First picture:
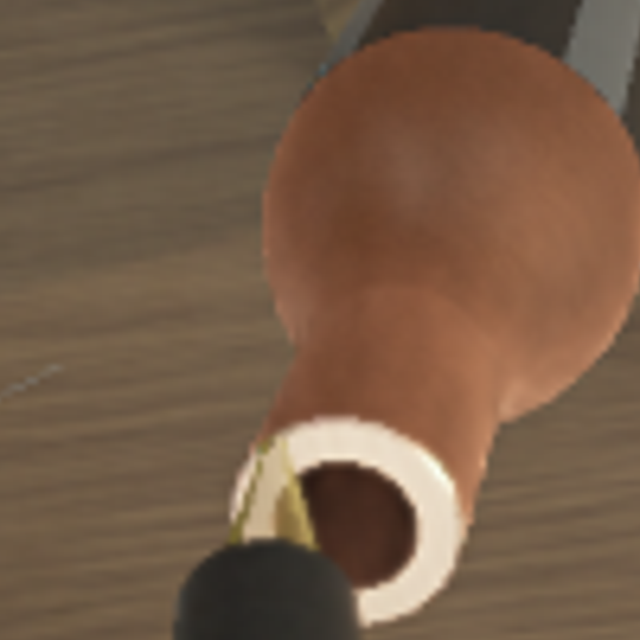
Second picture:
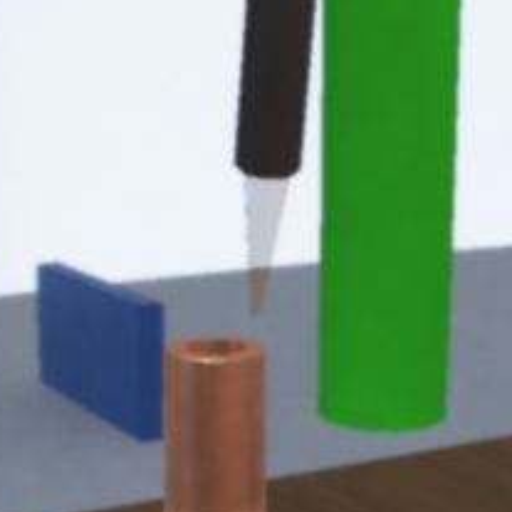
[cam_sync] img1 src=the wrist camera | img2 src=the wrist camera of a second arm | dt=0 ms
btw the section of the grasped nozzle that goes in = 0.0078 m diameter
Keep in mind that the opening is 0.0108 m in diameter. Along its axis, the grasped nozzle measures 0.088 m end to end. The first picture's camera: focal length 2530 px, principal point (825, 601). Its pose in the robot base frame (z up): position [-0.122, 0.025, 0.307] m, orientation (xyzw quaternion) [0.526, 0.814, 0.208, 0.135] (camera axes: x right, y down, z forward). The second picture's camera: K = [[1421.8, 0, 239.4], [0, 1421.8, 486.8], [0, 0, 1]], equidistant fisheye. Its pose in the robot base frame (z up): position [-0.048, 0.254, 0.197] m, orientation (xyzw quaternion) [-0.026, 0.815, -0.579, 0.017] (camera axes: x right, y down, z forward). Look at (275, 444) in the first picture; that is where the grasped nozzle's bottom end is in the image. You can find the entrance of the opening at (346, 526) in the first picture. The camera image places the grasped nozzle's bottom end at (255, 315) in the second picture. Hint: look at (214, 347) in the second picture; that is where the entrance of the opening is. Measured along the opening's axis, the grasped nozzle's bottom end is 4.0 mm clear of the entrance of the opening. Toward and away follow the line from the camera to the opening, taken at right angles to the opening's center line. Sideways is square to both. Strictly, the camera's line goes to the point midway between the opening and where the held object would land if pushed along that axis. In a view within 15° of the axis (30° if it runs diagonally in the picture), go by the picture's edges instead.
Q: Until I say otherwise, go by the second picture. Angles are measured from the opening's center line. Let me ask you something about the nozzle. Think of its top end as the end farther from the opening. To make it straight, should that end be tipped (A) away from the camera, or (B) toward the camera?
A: A
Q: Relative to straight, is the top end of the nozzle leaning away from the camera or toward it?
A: It leans 9 degrees toward the camera.
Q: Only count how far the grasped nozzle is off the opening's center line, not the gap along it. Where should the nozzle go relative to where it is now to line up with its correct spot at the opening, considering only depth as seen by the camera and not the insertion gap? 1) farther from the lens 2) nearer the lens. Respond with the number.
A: 2
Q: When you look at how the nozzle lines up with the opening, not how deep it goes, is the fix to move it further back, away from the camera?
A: No
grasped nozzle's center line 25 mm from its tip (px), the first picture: (268, 610)
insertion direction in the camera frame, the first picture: [0.00, -0.48, 0.88]
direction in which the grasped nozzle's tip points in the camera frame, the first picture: [-0.17, -0.46, 0.87]
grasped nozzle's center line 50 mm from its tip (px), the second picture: (279, 21)
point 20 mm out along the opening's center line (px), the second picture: (214, 226)
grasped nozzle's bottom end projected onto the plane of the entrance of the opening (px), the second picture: (254, 338)
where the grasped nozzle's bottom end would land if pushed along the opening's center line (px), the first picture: (286, 421)
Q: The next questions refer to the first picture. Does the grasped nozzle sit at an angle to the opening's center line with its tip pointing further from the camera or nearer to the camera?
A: further
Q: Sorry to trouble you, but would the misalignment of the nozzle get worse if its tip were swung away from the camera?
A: Yes
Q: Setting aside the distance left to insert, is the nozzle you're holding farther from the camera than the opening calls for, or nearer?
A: Nearer
